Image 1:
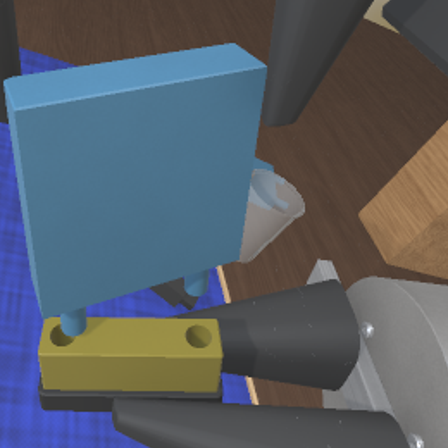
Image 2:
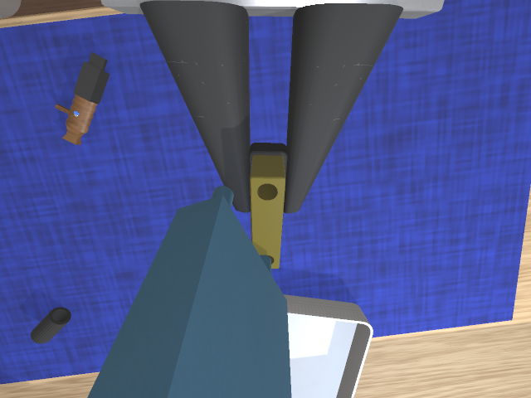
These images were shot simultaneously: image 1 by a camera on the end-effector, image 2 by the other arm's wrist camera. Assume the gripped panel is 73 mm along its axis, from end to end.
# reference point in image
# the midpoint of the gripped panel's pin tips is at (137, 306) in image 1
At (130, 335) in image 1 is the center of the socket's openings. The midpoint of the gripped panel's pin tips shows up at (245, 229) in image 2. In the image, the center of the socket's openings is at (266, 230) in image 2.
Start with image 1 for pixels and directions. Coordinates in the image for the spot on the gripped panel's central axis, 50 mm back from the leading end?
(138, 161)

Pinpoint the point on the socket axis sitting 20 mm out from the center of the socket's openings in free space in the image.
(130, 284)

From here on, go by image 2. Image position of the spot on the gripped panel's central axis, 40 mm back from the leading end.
(231, 342)

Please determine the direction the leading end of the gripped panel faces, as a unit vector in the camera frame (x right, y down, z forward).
[0.02, -0.61, 0.80]

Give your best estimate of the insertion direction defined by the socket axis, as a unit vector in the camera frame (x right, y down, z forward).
[0.02, -0.61, 0.79]

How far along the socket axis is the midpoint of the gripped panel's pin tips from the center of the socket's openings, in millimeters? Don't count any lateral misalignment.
1.7 mm

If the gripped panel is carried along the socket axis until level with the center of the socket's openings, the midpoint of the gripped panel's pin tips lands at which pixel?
(245, 226)

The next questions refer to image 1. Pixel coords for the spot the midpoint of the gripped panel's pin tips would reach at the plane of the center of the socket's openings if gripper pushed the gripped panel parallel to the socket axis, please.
(137, 310)

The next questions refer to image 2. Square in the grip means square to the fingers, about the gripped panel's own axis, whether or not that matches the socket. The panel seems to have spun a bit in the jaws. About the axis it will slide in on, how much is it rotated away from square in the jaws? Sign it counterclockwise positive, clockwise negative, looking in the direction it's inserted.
22°

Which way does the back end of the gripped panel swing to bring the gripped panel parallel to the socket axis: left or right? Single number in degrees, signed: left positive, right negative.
-1

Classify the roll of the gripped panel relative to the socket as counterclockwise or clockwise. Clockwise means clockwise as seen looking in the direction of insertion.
counterclockwise

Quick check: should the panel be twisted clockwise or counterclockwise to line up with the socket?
clockwise

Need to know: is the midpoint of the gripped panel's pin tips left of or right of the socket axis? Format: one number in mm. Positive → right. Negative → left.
-8.1

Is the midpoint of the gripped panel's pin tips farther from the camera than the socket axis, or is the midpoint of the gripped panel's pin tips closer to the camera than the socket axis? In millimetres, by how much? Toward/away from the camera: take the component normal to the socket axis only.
closer, 1.2 mm

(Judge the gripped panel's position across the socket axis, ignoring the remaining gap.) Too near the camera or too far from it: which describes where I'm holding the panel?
Too near the camera.
